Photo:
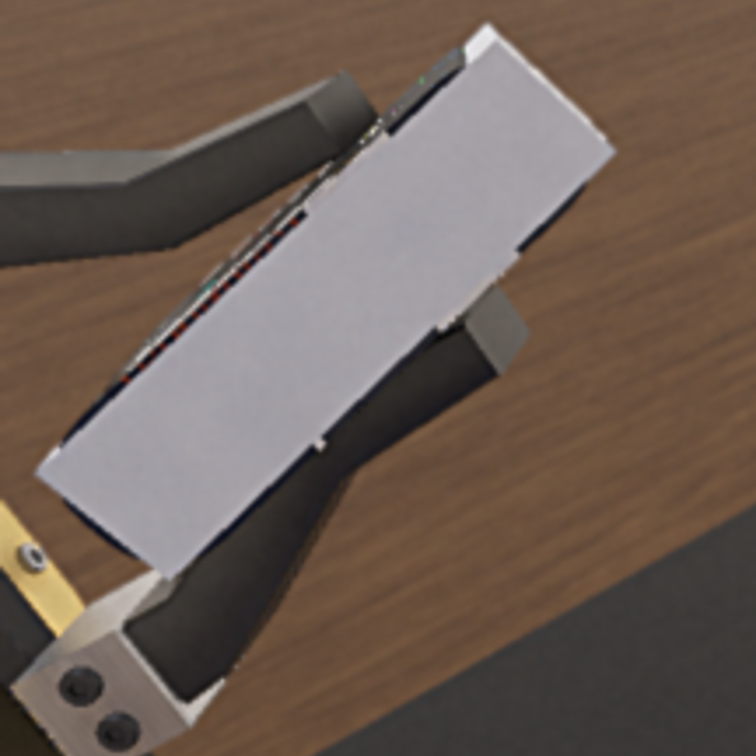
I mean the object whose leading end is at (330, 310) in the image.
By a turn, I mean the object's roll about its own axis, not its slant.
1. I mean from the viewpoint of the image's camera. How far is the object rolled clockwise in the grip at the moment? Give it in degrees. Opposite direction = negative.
-13.1
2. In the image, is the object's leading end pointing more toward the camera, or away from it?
toward
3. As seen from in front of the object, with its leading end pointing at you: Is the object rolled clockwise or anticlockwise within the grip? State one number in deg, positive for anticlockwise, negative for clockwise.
13.1
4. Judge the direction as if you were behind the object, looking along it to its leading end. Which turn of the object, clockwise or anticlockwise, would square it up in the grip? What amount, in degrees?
13.1° anticlockwise
